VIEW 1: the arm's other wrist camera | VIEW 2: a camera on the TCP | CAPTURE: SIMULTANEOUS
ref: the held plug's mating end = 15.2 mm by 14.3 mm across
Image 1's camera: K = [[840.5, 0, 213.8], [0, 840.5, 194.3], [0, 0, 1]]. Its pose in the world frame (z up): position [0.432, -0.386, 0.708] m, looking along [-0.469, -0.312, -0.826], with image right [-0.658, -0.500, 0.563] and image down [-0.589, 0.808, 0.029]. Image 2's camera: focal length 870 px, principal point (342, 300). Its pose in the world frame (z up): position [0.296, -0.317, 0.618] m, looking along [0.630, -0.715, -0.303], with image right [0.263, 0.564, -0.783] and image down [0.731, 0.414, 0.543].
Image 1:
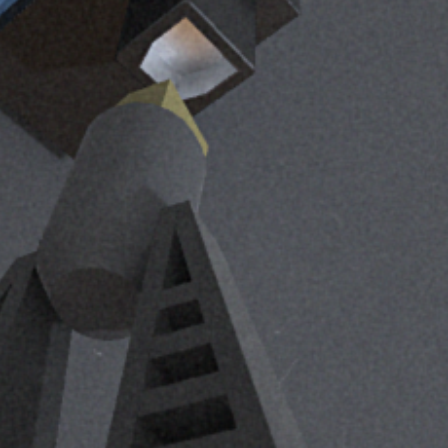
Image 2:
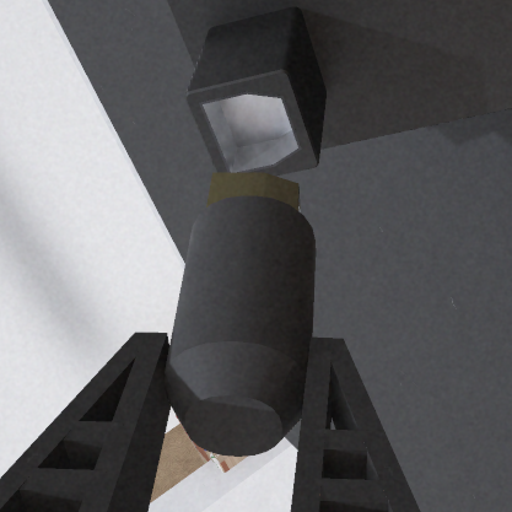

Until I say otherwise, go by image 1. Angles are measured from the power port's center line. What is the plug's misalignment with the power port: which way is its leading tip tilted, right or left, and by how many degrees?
Right, 4 degrees
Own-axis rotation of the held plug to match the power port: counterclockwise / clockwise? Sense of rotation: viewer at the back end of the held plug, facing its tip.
counterclockwise
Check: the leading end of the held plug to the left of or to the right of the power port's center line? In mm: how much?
4 mm left
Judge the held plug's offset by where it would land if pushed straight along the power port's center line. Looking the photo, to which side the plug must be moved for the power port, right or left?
Right
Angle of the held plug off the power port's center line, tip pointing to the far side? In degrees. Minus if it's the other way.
3
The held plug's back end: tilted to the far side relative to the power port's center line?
no
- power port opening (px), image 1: (185, 64)
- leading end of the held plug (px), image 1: (155, 124)
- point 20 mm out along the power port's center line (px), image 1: (177, 123)
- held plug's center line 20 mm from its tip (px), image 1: (134, 191)
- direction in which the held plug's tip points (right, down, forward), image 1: [0.11, -0.61, 0.79]
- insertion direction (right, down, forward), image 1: [0.05, -0.65, 0.76]
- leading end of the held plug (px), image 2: (258, 206)
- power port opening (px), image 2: (253, 131)
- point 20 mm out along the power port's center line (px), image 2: (239, 191)
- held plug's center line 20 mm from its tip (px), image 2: (249, 289)
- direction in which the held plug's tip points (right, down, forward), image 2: [0.01, -0.72, 0.69]
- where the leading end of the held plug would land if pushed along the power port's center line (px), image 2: (271, 142)
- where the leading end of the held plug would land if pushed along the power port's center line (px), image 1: (165, 62)
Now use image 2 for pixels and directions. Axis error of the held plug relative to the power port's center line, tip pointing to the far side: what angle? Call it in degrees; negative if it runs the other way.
-4
